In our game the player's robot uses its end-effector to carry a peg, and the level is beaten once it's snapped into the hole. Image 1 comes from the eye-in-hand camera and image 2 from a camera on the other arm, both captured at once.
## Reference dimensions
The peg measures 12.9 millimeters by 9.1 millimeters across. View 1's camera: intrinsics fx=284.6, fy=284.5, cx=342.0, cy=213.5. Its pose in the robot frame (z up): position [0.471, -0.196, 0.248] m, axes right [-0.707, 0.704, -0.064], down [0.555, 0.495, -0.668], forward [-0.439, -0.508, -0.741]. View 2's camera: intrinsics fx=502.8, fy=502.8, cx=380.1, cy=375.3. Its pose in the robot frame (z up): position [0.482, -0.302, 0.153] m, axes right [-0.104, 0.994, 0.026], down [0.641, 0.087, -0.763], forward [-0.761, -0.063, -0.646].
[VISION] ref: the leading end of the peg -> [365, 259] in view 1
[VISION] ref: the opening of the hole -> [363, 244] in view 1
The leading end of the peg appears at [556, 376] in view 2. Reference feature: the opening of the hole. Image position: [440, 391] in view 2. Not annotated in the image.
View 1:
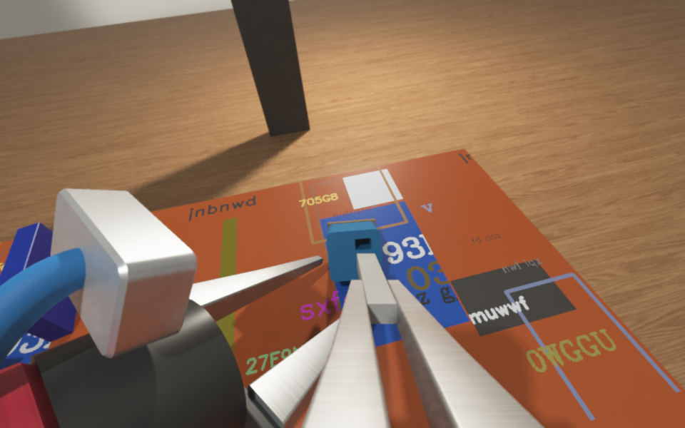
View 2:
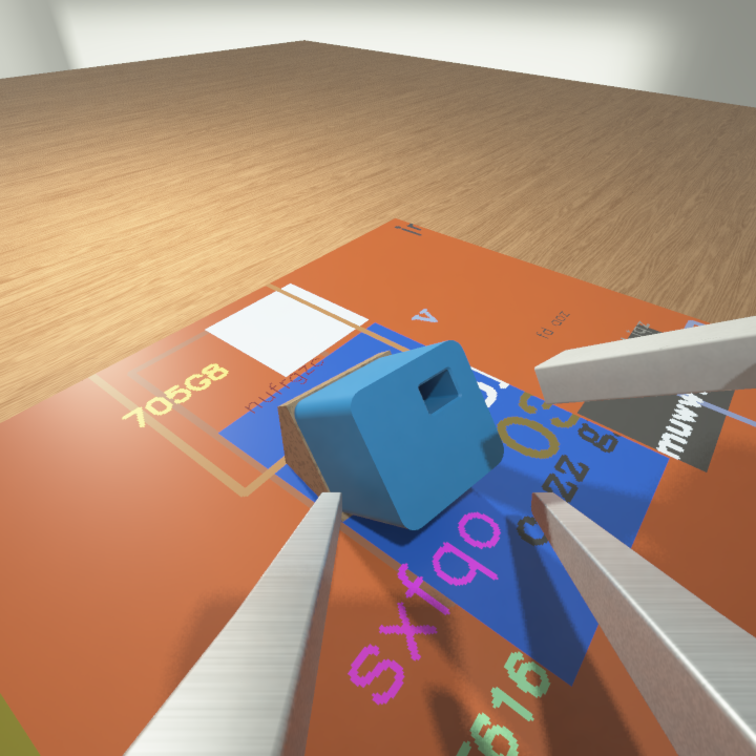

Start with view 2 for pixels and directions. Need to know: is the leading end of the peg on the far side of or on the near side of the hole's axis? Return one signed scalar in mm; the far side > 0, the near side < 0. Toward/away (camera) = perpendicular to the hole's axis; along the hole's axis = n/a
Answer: -1
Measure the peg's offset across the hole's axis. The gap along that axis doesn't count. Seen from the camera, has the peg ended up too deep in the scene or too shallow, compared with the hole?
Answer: Too shallow
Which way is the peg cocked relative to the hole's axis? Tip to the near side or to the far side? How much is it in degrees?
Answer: 1° to the near side
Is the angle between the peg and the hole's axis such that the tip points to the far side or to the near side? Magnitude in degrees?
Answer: 1° to the near side
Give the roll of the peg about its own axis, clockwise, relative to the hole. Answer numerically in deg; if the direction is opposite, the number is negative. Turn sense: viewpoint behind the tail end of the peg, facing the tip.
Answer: 5
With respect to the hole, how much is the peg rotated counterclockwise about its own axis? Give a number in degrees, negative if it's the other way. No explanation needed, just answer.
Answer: -5
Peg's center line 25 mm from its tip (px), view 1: [369, 272]
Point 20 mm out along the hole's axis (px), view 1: [365, 250]
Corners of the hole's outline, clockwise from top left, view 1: [355, 239], [370, 238], [371, 249], [355, 250]
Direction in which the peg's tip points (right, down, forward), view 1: [-0.01, -0.14, 0.99]
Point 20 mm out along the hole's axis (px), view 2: [486, 385]
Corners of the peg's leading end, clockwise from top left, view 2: [533, 367], [566, 349], [578, 385], [546, 405]
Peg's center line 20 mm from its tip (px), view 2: [641, 365]
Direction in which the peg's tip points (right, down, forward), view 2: [-0.54, 0.11, 0.83]
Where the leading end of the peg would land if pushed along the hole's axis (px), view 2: [437, 391]
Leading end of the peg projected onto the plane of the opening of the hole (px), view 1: [361, 244]
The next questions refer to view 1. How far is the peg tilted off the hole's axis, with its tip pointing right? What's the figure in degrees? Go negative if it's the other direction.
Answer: -1
